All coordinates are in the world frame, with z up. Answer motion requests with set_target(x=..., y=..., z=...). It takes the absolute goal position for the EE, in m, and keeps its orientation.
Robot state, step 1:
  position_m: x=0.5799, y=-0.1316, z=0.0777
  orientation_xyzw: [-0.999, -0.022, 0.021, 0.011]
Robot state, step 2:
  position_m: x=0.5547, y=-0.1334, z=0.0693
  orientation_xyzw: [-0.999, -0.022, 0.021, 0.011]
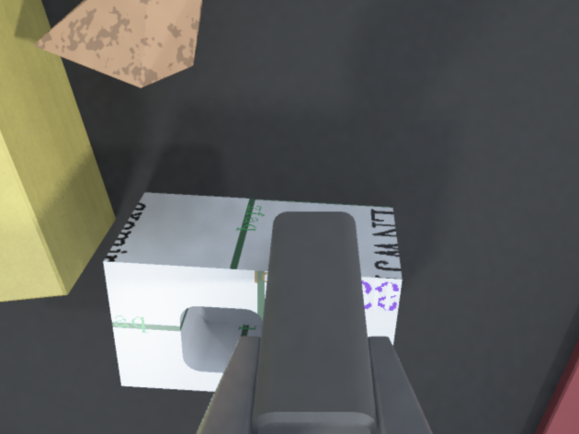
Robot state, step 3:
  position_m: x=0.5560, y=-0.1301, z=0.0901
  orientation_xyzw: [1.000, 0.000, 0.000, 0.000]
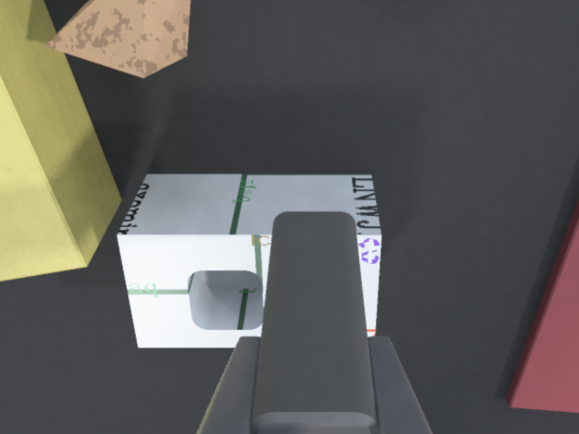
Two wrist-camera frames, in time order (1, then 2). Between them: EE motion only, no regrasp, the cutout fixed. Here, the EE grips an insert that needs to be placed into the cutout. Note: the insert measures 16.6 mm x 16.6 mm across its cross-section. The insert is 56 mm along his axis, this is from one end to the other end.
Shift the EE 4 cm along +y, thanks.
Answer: set_target(x=0.5560, y=-0.0901, z=0.0901)
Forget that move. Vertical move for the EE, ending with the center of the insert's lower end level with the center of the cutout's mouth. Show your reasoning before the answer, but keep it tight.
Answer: Now at x=0.5560, y=-0.1301, z=0.0901
Move by x=0.0000, y=0.0000, z=-0.0214
x: 0.5560 + 0.0000 = 0.5560
y: -0.1301 + 0.0000 = -0.1301
z: 0.0901 - 0.0214 = 0.0687
So: set_target(x=0.5560, y=-0.1301, z=0.0687)
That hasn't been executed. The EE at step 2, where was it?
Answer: x=0.5547, y=-0.1334, z=0.0693
